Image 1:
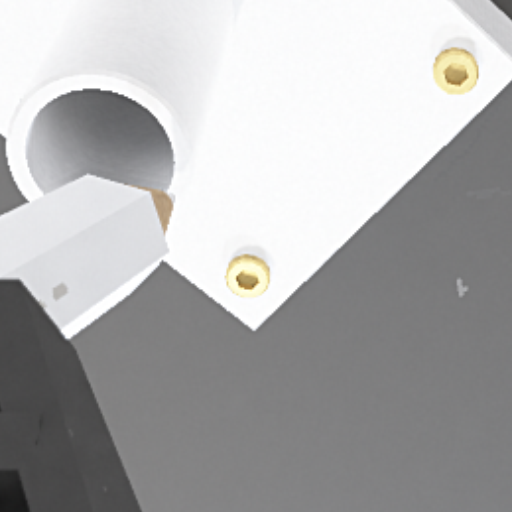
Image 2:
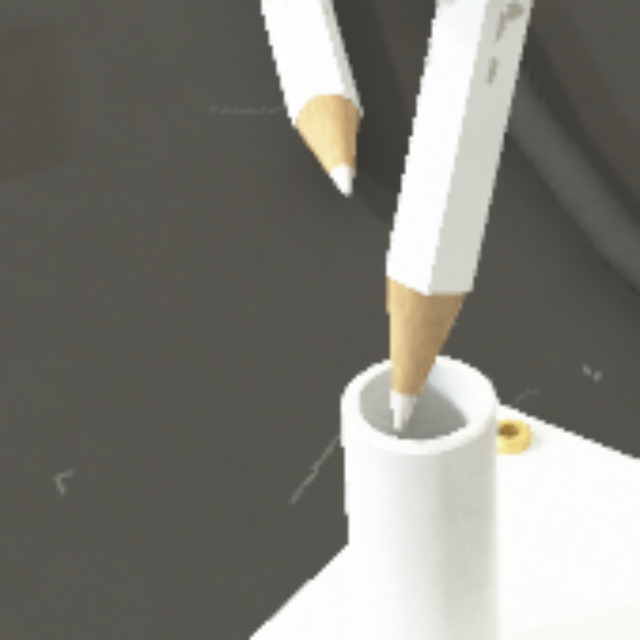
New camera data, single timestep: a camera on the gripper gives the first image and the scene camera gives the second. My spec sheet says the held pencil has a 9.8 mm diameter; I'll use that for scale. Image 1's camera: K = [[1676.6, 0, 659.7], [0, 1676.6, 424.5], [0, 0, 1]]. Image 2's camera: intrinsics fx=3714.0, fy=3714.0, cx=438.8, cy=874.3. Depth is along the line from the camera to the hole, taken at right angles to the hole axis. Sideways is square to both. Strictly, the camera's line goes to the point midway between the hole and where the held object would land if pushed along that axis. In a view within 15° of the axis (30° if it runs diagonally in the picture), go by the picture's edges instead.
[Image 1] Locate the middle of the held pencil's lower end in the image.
[170, 197]

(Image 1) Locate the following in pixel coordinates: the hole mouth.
[100, 157]

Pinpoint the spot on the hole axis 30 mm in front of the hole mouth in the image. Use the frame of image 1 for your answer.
[38, 314]

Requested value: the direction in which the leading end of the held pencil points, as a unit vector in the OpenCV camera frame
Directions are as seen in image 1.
[0.00, -0.30, 0.95]

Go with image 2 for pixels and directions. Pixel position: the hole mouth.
[419, 401]

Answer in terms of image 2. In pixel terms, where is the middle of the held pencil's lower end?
[398, 427]

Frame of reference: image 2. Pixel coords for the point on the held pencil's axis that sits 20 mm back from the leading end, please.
[434, 247]

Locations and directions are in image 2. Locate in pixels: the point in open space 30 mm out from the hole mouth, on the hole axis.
[410, 154]

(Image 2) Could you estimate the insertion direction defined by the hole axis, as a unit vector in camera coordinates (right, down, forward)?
[0.03, 0.70, 0.72]

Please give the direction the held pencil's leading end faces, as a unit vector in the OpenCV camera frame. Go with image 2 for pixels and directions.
[-0.18, 0.80, 0.57]

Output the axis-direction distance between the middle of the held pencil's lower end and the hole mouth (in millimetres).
1.8

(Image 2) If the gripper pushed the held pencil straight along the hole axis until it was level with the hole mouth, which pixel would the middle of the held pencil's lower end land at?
[399, 440]

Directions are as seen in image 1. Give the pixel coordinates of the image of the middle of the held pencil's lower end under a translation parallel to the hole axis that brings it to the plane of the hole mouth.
[172, 189]

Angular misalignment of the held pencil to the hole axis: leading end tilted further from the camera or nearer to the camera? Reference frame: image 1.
further

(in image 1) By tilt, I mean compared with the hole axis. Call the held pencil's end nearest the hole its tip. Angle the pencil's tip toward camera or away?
toward

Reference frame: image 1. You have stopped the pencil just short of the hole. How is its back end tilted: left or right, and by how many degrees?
Left, 13°

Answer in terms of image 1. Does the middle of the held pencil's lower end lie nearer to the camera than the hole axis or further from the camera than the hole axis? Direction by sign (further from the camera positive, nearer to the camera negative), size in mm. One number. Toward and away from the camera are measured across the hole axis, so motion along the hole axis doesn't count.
0.6

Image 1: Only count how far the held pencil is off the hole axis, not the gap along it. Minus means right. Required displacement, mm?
6.6 mm

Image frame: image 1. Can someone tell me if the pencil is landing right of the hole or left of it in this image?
It's landing right of it.

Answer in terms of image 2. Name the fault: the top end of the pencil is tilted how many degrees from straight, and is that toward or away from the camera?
10 degrees away from the camera

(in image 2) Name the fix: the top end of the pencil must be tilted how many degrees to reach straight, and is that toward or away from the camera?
10 degrees toward the camera

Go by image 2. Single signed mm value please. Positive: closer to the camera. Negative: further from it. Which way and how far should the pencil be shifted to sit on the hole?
-6.2

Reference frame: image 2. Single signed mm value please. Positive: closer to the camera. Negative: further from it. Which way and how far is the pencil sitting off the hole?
6.2
